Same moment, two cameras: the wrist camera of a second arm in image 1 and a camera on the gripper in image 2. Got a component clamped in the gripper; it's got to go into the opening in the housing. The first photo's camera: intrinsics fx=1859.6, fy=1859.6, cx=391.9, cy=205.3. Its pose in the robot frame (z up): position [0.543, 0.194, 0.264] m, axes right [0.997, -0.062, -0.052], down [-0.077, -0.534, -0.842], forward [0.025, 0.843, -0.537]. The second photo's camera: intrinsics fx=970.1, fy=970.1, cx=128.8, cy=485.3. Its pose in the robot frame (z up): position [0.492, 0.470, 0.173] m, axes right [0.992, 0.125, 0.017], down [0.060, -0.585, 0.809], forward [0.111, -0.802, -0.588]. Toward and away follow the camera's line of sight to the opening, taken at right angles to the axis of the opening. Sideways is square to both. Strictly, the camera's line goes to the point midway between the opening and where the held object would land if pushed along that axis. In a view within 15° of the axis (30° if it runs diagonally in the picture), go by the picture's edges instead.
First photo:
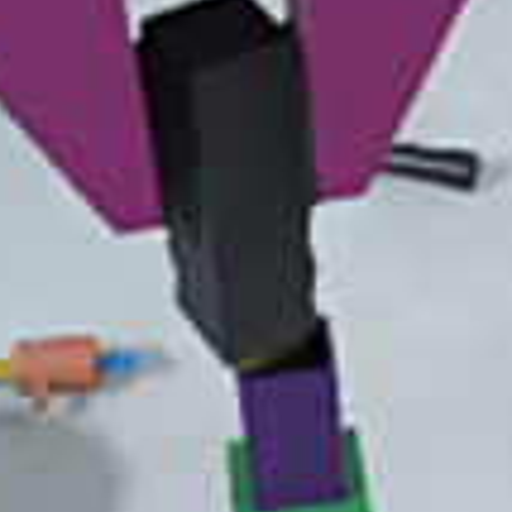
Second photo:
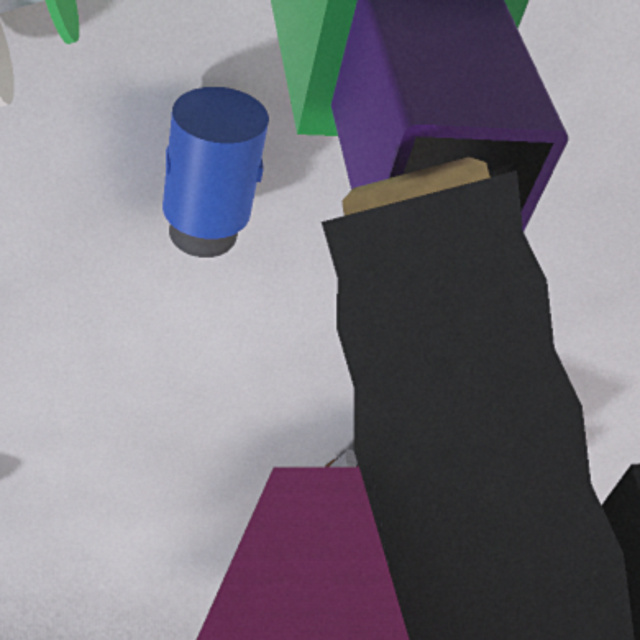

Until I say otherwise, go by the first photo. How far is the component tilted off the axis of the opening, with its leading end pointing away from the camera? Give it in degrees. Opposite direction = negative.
8

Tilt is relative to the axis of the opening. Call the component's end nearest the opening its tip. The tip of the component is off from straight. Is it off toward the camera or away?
away

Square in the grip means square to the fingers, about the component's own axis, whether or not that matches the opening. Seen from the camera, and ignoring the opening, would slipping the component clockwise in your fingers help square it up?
Yes

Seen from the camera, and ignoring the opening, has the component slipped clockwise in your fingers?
No

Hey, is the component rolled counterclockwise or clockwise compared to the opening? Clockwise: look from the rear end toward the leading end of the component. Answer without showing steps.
counterclockwise

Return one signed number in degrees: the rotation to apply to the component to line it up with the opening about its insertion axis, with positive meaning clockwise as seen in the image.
24

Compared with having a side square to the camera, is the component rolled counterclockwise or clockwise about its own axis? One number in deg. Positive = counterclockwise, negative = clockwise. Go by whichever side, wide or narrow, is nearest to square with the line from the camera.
24
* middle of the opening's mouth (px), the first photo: (283, 348)
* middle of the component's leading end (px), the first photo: (250, 341)
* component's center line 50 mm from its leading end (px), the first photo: (220, 67)
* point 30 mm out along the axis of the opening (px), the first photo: (265, 177)
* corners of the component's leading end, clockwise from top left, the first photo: (204, 335), (263, 309), (296, 348), (236, 375)
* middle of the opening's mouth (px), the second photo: (461, 198)
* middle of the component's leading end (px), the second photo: (415, 211)
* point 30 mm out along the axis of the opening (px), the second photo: (547, 448)
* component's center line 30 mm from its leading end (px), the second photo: (474, 498)
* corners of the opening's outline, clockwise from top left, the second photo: (416, 136), (554, 142), (502, 252), (378, 248)
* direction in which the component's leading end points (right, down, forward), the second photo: [-0.01, -0.88, 0.47]
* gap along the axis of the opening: 2.0 mm
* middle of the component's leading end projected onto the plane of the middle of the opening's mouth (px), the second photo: (411, 197)
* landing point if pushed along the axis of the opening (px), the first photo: (251, 352)
